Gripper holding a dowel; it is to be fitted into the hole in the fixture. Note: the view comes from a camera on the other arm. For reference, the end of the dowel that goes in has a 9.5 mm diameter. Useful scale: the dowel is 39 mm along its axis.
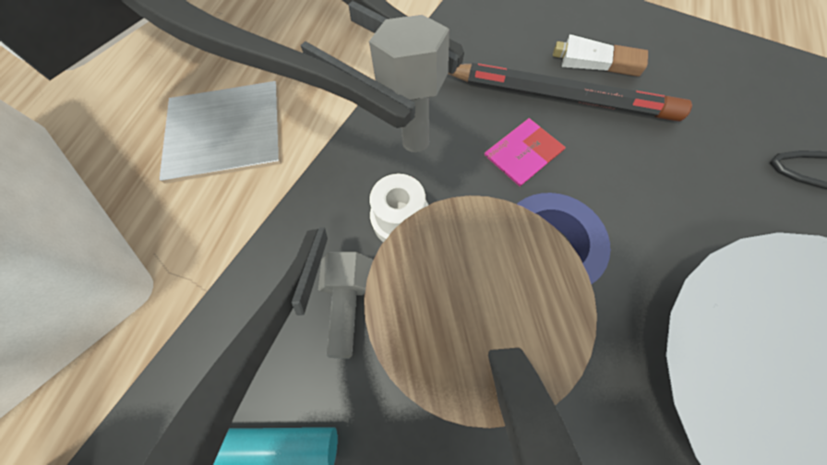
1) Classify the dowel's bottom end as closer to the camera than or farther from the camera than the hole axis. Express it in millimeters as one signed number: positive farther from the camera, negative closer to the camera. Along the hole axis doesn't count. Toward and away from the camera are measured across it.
11
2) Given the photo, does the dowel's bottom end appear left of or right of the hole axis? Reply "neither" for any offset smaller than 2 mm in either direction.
right
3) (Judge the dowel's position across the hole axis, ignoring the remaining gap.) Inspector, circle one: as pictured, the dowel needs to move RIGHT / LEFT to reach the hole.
Left
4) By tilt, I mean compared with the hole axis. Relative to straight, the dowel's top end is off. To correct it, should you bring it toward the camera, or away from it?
toward
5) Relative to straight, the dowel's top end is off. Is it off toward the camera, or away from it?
away
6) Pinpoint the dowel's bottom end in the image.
(416, 144)
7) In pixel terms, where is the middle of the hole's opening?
(397, 197)
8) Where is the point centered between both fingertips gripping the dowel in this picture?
(435, 88)
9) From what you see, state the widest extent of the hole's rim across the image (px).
24
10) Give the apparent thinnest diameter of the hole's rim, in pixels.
21
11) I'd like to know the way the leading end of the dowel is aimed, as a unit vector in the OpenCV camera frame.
[0.06, 0.53, 0.84]
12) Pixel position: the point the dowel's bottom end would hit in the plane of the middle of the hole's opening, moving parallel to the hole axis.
(417, 172)
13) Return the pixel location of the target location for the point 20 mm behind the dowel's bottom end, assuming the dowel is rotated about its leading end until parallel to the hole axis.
(414, 104)
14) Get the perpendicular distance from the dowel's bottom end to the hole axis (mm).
14
